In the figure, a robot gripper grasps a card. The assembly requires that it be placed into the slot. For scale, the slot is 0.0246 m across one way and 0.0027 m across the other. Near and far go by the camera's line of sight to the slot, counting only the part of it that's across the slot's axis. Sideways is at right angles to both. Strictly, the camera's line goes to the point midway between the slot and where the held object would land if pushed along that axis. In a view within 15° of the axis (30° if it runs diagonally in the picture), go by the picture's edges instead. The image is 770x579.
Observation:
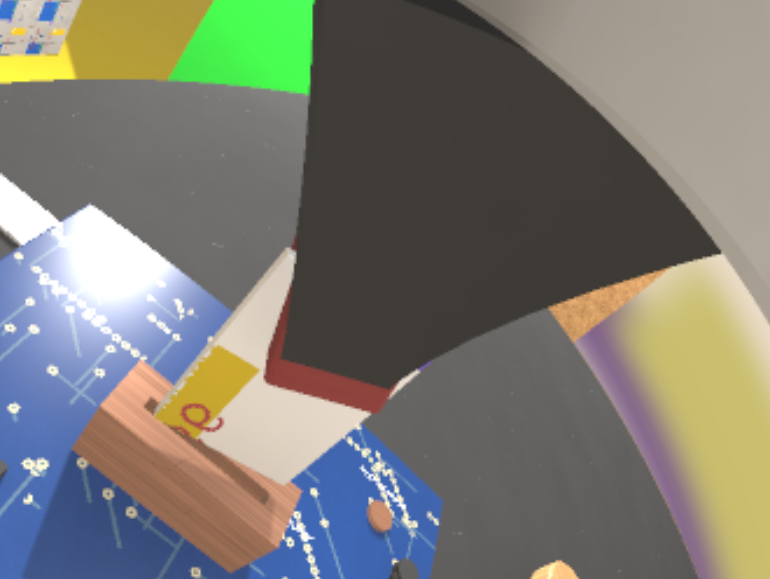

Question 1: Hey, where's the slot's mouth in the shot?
(208,451)

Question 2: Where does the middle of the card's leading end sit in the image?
(221,448)

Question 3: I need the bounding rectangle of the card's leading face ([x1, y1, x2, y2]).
[152, 408, 283, 486]

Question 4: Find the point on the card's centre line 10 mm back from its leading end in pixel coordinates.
(261,410)

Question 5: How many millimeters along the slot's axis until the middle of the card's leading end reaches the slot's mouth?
2.4 mm

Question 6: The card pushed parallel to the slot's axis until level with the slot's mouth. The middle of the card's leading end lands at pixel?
(214,455)

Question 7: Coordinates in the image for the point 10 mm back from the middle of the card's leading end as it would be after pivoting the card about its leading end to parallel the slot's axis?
(258,416)

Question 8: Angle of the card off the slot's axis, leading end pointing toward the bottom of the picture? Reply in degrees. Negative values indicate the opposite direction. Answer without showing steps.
+2.2

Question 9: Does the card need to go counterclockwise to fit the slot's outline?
No

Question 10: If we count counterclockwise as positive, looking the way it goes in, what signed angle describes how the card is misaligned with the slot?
16.3°

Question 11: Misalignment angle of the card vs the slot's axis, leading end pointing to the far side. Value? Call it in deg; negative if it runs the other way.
-7.5

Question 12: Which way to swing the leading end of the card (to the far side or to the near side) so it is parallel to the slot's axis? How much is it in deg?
far side, 7.5°

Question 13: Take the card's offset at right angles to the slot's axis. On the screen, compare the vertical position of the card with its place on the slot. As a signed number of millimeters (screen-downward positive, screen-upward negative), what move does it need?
-1.1 mm

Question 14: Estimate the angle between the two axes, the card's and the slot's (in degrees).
7.8°
